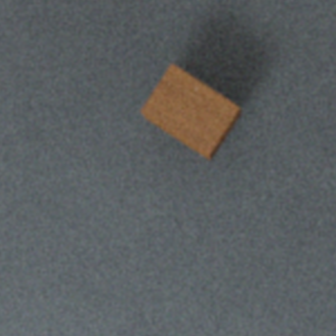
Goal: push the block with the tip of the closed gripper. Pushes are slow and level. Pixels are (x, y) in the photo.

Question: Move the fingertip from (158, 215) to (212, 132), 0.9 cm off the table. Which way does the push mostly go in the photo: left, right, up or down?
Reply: up

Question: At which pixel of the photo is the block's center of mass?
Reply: (191, 113)

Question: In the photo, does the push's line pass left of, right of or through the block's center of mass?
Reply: Right of it

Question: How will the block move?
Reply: It slides, and turns counterclockwise by about 45° (seen from above).
